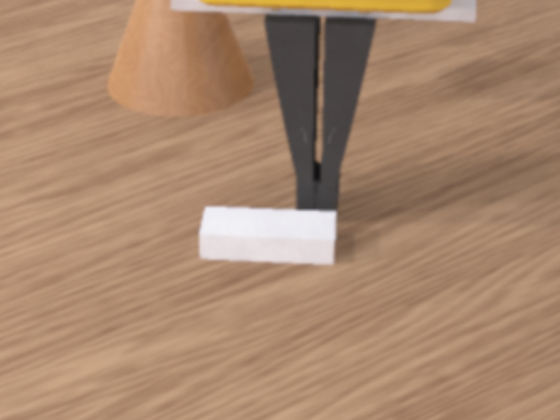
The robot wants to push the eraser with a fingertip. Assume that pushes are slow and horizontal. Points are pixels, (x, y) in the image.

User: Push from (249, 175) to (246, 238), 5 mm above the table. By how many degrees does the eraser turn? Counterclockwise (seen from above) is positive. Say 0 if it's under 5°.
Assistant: 28
